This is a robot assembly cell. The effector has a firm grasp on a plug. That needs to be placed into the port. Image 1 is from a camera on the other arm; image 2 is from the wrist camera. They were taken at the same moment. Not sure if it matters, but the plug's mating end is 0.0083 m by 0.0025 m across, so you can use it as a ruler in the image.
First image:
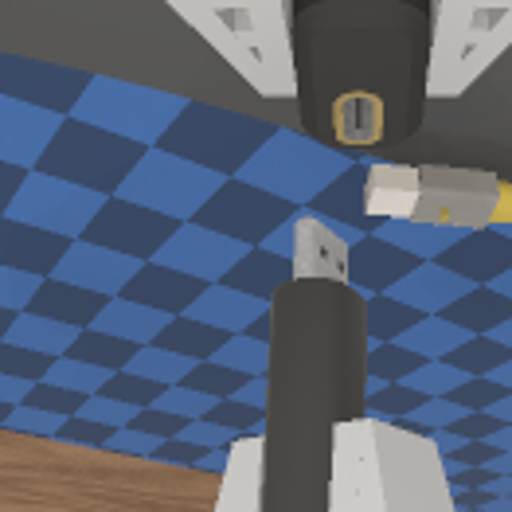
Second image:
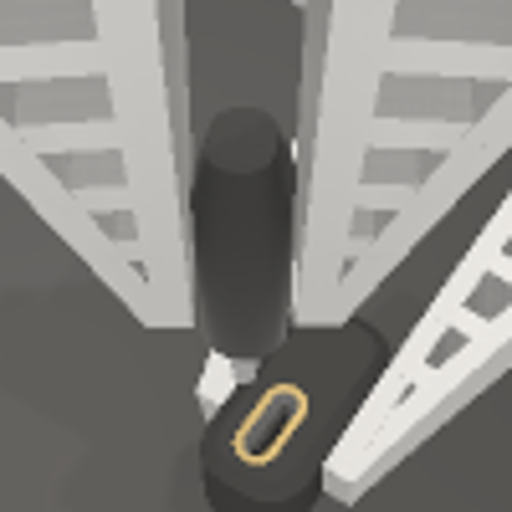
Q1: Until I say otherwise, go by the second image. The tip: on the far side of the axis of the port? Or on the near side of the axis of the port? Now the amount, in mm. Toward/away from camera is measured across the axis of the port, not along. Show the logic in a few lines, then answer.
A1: The second image: tip at (247, 349), port at (270, 423)
The first image: tip at (322, 233), port at (358, 119)
Let g be the gap along the axis, d the offset away from the second image's camera, and s the offset to the right in the second image
s ≈ -2.7 mm
In the second image it looks 7.8 mm out along the axis: 0.39 g + 0.92 d + 0.02 s = 7.8
In the first image it looks 11.6 mm out along the axis: 0.84 g - 0.46 d - 0.29 s = 11.6
Solving: g = 14.2 mm, d = 2.5 mm
So: 2.5 mm to the far side

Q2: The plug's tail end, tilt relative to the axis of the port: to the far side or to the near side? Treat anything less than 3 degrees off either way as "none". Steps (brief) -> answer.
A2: If it were straight, the plug would be seen about 27° from end-on
It's seen about 28° from end-on
Its tail end leans 28 - 27 = 1° to the far side, so its tip points to the near side
So: none

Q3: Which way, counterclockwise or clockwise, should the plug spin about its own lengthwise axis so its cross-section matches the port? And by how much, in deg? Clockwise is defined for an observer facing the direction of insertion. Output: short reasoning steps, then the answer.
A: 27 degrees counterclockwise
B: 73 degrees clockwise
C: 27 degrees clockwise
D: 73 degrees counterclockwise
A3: Across its tip, its midline runs from (235, 348) to (259, 350)
Matched to the port, that would run from (237, 343) to (257, 354)
So it's rolled about 27° counterclockwise
So: C

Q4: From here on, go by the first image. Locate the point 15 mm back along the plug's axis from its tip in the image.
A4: (317, 372)

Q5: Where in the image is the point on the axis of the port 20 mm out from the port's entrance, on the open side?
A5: (358, 287)

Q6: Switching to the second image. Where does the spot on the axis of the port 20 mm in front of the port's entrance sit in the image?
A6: (274, 346)

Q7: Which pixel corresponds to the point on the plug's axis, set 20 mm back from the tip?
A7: (244, 246)

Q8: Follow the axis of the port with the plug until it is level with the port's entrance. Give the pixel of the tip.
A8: (247, 403)

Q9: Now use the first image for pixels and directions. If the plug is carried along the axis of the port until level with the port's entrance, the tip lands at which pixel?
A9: (324, 116)
